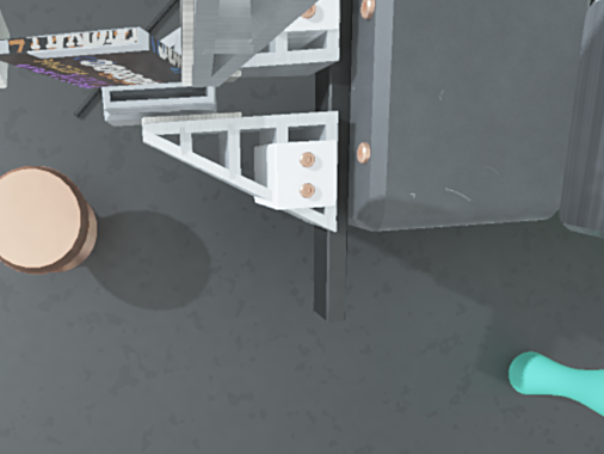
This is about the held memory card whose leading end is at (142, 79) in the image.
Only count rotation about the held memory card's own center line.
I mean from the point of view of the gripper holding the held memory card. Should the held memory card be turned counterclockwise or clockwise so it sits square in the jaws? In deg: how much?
0°
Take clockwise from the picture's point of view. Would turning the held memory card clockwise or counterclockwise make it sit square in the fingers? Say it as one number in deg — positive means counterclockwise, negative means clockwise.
0
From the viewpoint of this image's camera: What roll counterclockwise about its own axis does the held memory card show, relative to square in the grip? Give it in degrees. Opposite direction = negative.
0
